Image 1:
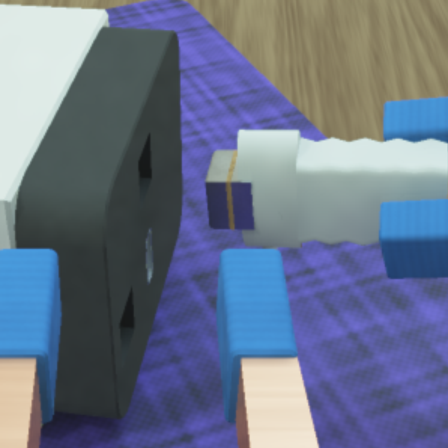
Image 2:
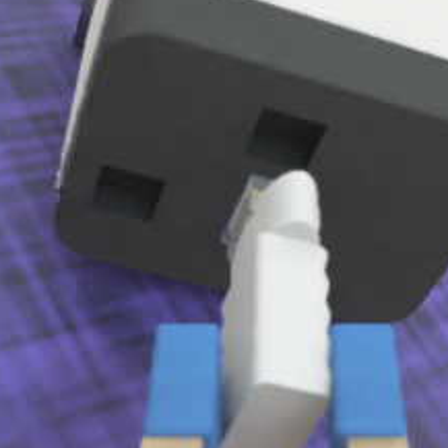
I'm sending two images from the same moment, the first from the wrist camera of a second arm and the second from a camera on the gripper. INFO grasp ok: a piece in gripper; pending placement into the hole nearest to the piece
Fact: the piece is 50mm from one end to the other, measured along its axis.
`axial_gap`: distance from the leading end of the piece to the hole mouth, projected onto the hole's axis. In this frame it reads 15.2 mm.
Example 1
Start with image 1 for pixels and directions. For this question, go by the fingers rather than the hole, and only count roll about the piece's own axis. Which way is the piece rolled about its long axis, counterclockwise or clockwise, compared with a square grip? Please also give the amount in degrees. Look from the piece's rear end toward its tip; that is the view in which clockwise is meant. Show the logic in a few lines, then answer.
Across its tip, its midline runs from (209, 166) to (213, 211)
Square in the fingers, that would run from (208, 173) to (214, 204)
So it's rolled about 20° clockwise
=> 20 degrees clockwise
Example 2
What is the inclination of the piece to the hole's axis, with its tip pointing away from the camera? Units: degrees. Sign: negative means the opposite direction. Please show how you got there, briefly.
If it were straight, the piece would be seen about 83° from end-on
It's seen about 80° from end-on
Its rear end leans 83 - 80 = 3° closer to the camera, so its tip points farther from the camera
=> 3
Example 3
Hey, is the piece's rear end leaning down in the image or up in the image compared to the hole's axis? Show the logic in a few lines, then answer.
Tip at (211, 189)
50 mm back along its center line: (444, 194)
If it were straight, that would be at (443, 208)
The difference has a component of 14.0 px up in the image
At about 4.72 px/mm, that's 14.0 / 4.72 = 3.0 mm
Its rear end leans asin(3.0 / 50) = 3° that way, so its tip points down in the image
=> up
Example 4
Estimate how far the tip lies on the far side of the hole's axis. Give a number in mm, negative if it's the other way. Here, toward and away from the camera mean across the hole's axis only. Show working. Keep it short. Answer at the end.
Image 1: tip at (211, 189), hole at (145, 170)
Image 2: tip at (273, 206), hole at (284, 140)
Let g be the gap along the axis, d the offset away from image 1's camera, and s the offset downward in image 1
s ≈ 3.0 mm
In image 1 it looks 15.1 mm out along the axis: 0.98 g + 0.19 d = 15.1
In image 2 it looks -1.9 mm across the axis (right is positive): 0.59 d - 0.81 s = -1.9
Solving: g = 15.2 mm, d = 0.9 mm
=> 0.9
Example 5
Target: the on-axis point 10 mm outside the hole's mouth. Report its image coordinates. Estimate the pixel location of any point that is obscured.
(189, 174)
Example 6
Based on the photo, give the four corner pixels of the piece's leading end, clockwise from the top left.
(213, 152), (217, 196), (209, 226), (204, 181)
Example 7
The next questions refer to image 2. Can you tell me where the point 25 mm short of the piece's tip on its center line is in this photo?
(272, 305)
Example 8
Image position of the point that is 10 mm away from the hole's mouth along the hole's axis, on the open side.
(284, 177)
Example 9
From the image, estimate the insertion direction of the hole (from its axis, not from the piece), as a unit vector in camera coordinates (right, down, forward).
[0.02, -0.77, 0.64]
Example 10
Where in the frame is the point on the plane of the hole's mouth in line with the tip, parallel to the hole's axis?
(274, 150)
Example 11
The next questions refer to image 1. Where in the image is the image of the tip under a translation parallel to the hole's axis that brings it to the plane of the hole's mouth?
(144, 183)
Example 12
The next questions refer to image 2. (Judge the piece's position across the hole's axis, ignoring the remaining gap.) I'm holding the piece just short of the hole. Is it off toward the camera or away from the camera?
It's off away from the camera.
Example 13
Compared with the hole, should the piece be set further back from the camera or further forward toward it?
Further forward
